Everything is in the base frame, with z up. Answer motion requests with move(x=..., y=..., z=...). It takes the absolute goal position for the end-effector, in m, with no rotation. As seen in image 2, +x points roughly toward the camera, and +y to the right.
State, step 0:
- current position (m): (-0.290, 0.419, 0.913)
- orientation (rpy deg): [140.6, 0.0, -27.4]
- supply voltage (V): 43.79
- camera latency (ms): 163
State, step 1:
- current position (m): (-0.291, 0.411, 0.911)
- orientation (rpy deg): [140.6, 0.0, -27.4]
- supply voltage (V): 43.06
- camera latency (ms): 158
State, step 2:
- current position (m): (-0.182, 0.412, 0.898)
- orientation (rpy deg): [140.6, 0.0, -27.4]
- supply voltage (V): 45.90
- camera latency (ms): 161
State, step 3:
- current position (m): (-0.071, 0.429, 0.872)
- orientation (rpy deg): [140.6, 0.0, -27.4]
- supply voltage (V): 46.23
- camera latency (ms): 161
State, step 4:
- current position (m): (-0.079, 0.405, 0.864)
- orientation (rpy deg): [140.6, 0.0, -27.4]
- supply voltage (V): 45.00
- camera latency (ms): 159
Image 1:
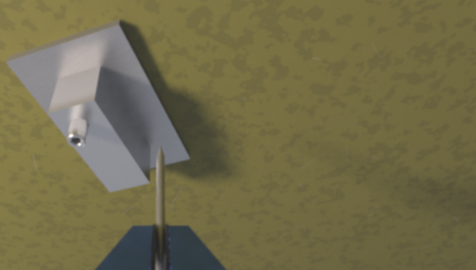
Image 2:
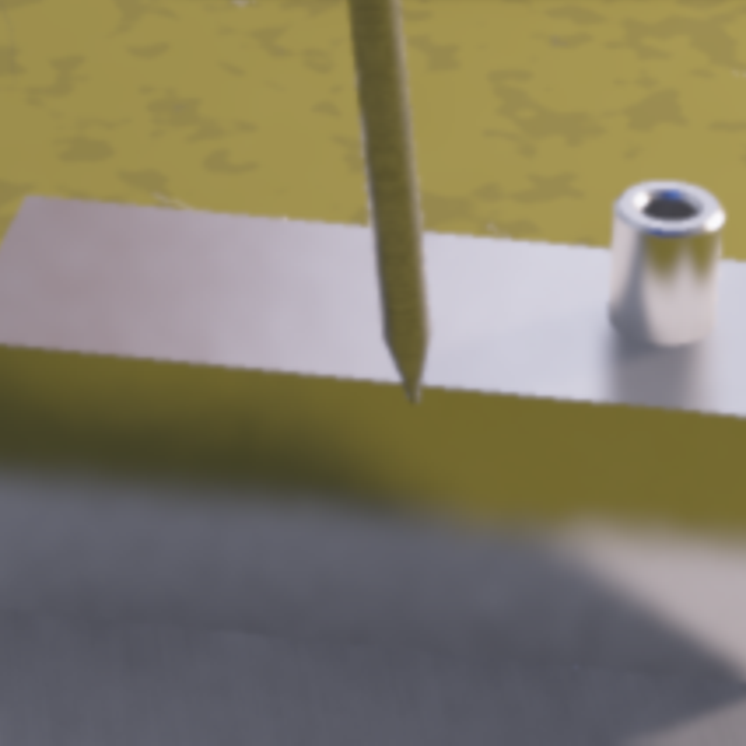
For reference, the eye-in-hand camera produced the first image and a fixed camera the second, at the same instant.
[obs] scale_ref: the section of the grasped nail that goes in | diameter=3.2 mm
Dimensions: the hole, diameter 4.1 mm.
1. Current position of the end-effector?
(-0.079, 0.405, 0.864)

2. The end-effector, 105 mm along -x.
move(x=-0.184, y=0.405, z=0.864)
